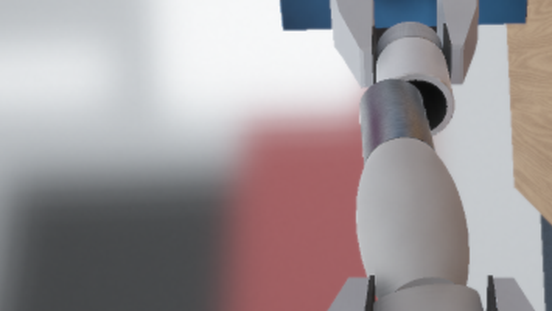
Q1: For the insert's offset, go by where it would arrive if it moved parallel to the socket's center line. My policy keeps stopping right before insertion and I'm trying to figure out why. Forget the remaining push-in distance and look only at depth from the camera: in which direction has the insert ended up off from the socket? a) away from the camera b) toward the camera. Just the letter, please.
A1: b

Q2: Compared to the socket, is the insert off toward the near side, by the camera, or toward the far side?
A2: Toward the near side, 2.3 mm.

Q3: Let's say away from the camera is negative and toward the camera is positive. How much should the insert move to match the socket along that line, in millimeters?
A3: -2.3 mm

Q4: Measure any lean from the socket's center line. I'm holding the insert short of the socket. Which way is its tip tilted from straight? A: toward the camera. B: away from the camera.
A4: A

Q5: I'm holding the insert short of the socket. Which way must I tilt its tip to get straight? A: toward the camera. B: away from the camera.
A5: B

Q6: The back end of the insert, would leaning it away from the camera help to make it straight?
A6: No

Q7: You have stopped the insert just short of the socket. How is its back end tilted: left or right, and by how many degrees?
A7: Right, 4.3°

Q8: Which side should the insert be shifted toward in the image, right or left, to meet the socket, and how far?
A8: Right, 6.2 mm

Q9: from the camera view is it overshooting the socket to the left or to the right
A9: to the left

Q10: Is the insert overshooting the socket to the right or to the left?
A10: left
